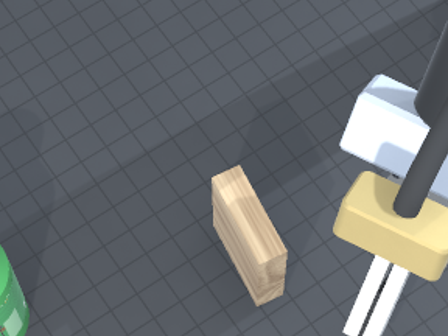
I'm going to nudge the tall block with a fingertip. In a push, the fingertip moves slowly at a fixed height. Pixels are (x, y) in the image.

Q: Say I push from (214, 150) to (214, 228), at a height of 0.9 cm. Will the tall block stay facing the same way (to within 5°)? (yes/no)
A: no
